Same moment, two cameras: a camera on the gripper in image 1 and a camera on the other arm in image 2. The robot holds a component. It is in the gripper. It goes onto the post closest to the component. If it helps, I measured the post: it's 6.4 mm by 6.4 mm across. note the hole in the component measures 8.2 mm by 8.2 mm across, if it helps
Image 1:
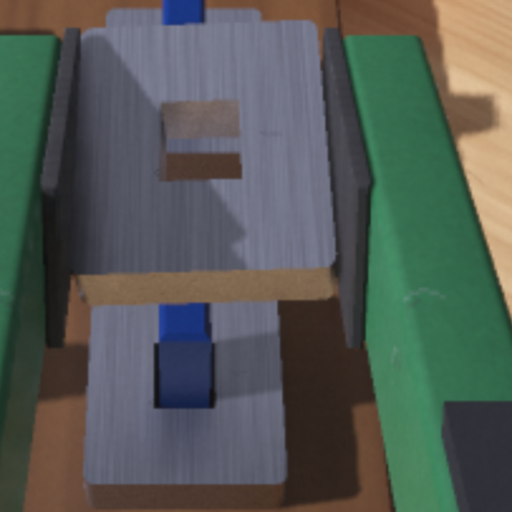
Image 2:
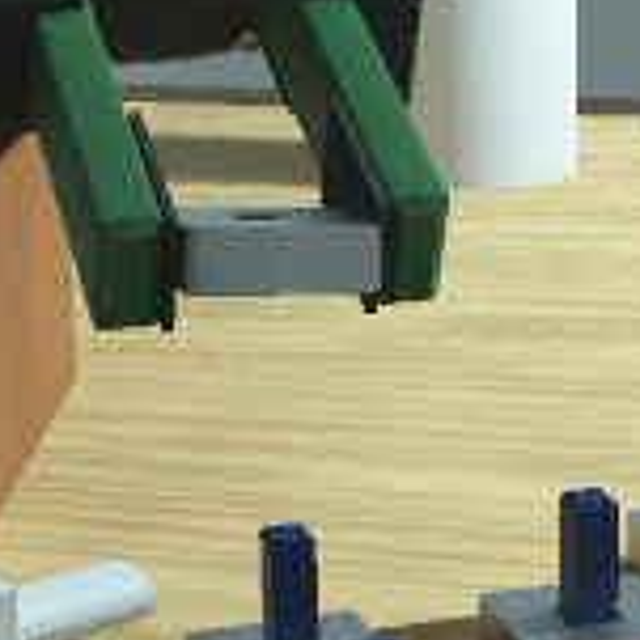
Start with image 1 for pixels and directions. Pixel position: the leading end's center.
(205, 175)
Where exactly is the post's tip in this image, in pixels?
(185, 312)
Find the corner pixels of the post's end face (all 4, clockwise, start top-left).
(165, 292), (204, 292), (204, 332), (165, 332)
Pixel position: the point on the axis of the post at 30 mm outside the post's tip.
(185, 186)
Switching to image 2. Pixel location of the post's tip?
(287, 529)
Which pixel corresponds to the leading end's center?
(261, 283)
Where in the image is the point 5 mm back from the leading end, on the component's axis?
(261, 246)
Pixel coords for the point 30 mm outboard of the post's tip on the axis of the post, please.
(279, 317)
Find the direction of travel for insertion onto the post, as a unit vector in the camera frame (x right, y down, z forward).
[0.02, 0.95, 0.30]
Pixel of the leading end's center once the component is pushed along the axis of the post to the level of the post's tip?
(270, 528)
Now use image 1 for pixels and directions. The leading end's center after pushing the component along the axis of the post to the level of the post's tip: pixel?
(201, 322)
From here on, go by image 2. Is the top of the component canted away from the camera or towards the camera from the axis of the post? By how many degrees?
7° away
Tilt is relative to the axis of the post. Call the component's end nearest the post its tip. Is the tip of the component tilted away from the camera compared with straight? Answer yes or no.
no
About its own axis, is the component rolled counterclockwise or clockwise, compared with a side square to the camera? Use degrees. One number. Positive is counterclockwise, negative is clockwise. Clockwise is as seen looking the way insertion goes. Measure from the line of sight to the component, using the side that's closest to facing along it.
14
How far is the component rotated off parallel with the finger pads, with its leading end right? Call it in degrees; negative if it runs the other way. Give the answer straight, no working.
-4
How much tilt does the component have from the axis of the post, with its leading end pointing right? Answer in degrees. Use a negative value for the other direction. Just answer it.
-3
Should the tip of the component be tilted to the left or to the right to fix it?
The tip should be tilted to the right.
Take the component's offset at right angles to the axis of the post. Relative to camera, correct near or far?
Near
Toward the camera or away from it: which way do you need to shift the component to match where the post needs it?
Toward
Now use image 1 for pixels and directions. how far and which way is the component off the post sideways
2.1 mm right
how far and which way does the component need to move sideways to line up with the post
2.1 mm left
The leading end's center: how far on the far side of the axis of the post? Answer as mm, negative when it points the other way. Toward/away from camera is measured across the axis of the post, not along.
-1.1
